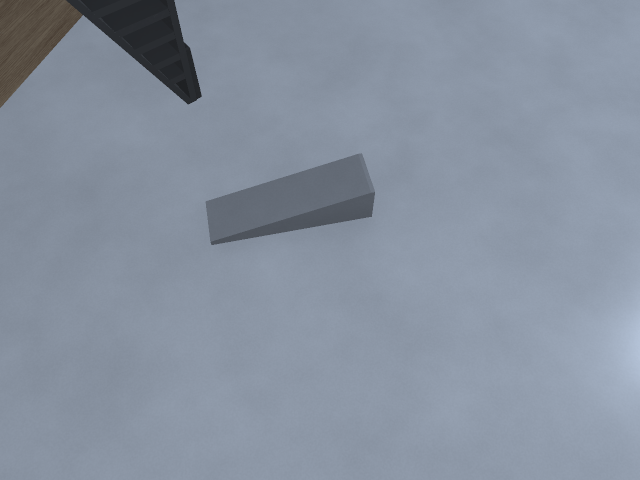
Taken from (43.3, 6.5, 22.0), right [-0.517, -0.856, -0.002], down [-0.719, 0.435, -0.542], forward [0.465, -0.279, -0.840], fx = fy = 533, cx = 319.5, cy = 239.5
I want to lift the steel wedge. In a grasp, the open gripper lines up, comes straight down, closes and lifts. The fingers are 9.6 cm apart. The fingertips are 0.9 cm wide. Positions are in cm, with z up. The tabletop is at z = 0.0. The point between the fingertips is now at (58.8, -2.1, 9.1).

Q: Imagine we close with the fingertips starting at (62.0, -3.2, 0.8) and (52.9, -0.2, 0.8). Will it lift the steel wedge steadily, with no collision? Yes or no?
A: Yes

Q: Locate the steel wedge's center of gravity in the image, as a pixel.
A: (307, 199)
